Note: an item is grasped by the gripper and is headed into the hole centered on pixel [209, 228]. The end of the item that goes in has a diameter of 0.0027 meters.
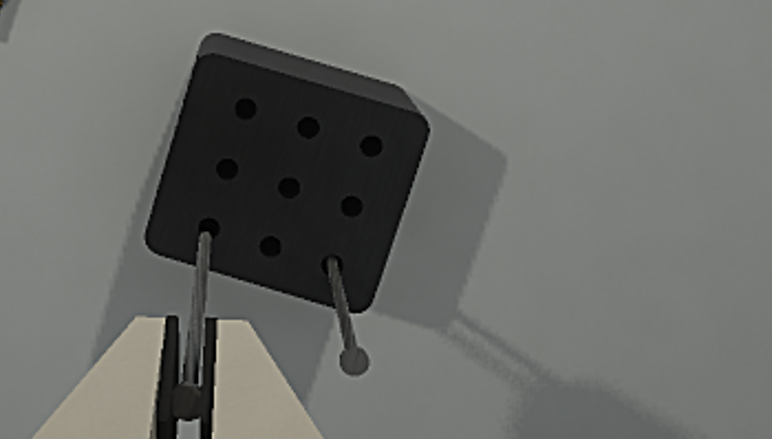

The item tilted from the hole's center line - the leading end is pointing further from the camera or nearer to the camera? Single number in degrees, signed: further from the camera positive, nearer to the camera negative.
0

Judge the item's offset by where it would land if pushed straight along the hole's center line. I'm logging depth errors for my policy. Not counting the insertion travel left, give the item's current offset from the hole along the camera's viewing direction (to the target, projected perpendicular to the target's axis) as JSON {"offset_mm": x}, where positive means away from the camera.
{"offset_mm": -5.9}

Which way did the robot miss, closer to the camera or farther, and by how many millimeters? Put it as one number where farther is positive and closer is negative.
-5.9 mm

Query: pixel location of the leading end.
[206, 231]

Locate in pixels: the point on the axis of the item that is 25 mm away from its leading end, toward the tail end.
[201, 273]

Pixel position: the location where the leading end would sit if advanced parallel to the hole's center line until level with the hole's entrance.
[209, 205]

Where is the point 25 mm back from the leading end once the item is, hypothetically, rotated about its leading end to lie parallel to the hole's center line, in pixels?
[201, 274]
